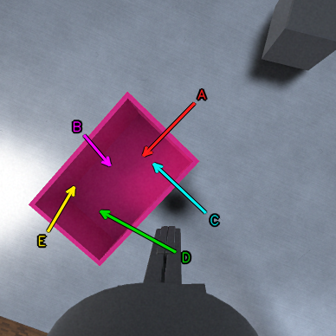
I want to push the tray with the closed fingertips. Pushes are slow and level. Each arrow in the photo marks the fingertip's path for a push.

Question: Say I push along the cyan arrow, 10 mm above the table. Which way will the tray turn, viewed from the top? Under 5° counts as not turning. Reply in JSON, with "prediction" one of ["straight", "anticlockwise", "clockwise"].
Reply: {"prediction": "anticlockwise"}
